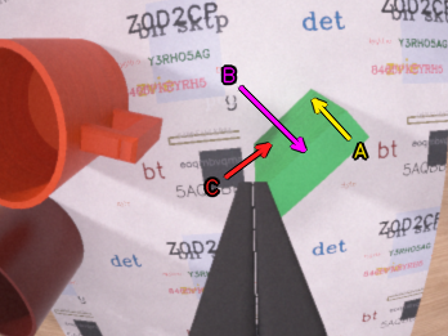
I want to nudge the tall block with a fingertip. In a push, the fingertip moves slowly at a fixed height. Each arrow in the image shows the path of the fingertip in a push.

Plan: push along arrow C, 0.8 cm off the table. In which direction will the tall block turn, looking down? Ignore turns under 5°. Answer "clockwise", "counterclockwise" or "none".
none

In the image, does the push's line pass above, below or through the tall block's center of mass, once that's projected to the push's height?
Through it

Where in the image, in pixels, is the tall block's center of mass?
(299, 141)

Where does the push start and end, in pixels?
From (226, 176) to (268, 145)
